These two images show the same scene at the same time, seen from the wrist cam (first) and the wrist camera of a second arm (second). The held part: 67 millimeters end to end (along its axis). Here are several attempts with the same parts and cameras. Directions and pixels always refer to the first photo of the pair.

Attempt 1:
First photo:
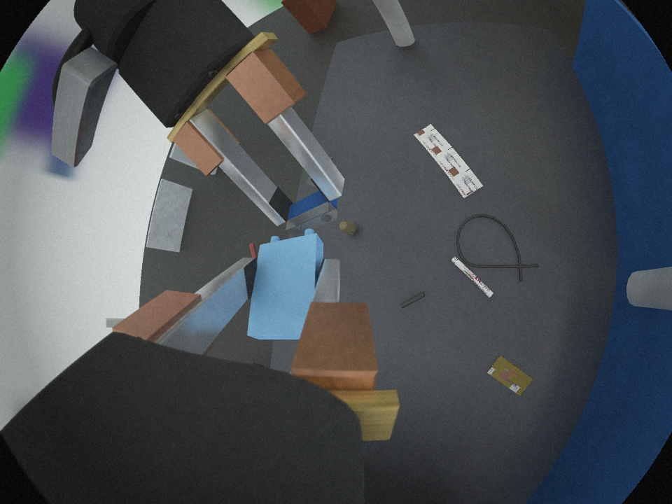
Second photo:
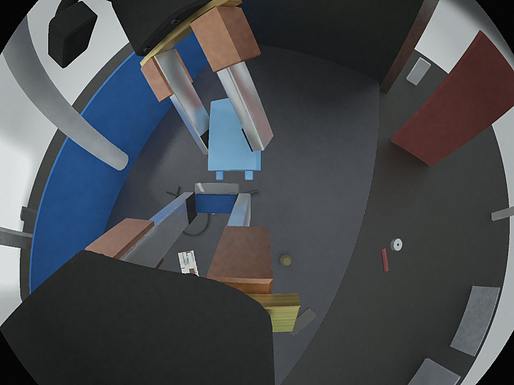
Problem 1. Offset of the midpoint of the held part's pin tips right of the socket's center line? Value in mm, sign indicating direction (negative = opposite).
-10.8

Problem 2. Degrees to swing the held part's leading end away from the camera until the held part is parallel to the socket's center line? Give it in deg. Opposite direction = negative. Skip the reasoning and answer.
+1

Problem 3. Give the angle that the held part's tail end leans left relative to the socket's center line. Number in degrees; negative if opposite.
-2

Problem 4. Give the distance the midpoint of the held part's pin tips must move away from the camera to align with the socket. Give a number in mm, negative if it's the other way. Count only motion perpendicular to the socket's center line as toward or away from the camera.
-8.6
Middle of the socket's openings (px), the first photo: (310,225)
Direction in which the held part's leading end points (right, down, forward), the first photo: [-0.01, -0.86, 0.51]
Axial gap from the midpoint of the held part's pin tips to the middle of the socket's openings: 2.8 mm

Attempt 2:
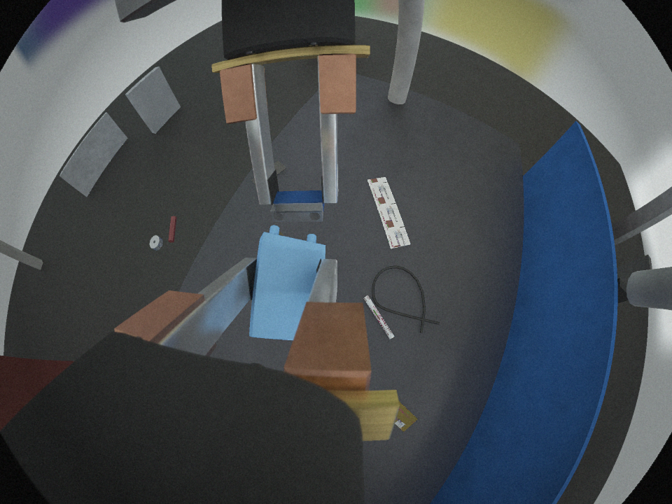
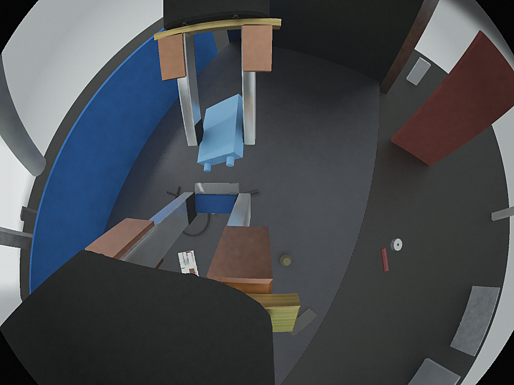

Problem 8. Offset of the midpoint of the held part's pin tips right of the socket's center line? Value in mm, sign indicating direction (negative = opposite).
+0.6

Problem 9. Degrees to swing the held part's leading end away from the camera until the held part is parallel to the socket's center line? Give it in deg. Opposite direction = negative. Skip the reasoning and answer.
+18

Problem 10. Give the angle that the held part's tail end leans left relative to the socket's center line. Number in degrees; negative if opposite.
-6

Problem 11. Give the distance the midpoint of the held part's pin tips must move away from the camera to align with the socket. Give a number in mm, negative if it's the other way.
-2.0
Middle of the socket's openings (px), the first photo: (296,216)
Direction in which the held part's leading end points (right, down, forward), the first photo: [0.02, -0.94, 0.35]
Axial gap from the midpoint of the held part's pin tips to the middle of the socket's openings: 11.8 mm

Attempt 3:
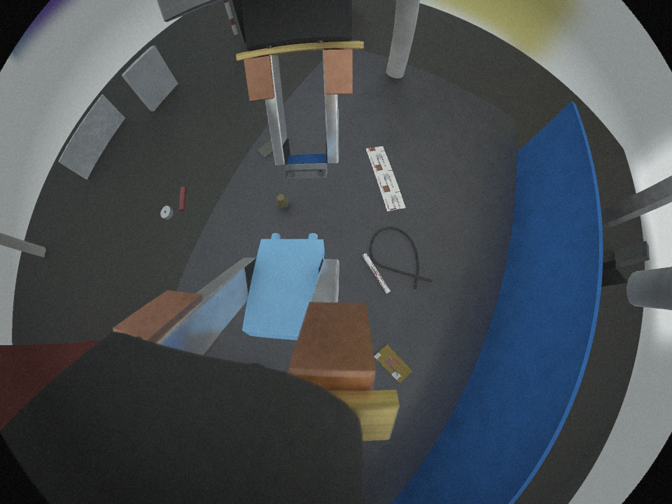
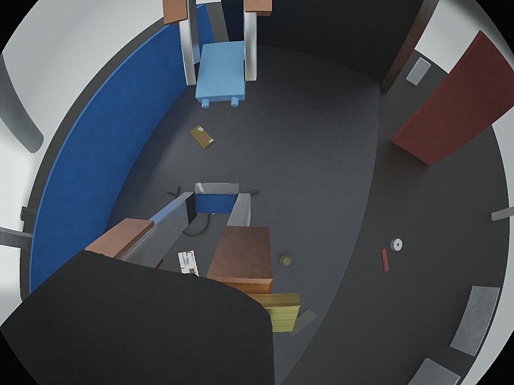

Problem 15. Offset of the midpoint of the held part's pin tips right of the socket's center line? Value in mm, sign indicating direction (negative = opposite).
0.0

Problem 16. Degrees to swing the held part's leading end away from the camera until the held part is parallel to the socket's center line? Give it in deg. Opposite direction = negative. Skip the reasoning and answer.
0

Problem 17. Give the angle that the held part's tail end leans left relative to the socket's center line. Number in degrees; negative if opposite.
0

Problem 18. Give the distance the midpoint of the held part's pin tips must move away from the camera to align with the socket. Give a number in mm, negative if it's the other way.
0.0
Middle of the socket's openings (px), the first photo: (305,173)
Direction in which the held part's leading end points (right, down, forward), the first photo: [0.03, -0.84, 0.54]
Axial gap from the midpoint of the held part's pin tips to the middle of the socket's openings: 64.1 mm

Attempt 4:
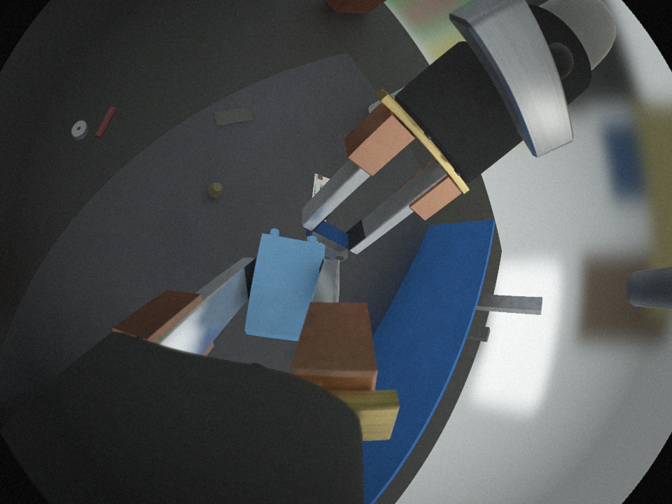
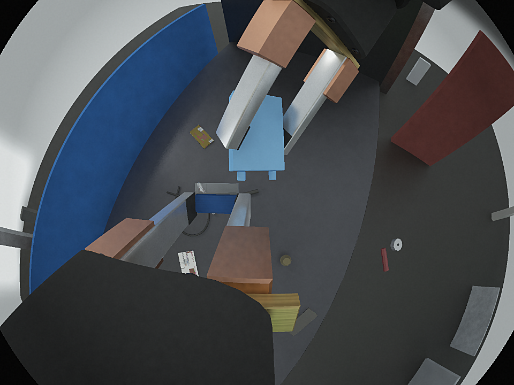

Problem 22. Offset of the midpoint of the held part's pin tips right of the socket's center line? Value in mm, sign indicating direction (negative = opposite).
-24.2

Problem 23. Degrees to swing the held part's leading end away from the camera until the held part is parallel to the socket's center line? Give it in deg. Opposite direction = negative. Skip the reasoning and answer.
+2

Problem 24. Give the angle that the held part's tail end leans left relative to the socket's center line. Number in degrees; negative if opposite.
-2

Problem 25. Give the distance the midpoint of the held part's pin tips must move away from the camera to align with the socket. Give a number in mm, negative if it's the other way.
+22.4
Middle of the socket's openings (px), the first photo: (326,252)
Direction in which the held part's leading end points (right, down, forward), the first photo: [0.02, -0.87, 0.50]
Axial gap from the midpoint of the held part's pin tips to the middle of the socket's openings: 2.8 mm

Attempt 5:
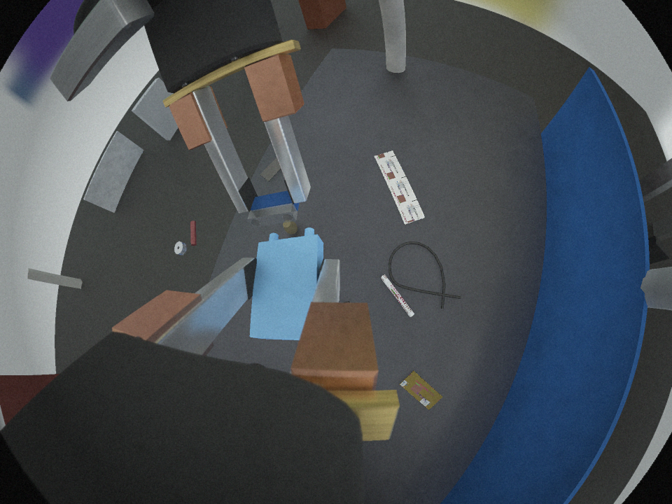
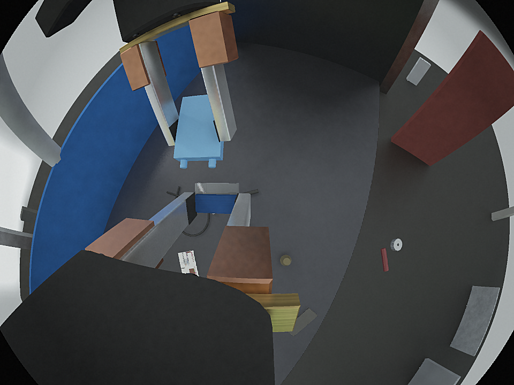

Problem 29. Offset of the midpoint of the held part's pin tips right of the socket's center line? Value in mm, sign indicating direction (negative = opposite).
+15.3

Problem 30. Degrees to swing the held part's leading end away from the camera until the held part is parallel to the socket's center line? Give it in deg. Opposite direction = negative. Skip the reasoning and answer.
+8

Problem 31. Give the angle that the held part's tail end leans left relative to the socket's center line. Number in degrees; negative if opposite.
-6

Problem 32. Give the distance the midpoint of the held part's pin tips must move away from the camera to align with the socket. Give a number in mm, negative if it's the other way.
+8.1
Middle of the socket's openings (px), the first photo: (270,220)
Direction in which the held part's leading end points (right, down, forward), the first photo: [-0.01, -0.92, 0.40]
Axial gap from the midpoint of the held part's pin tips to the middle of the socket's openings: 12.5 mm
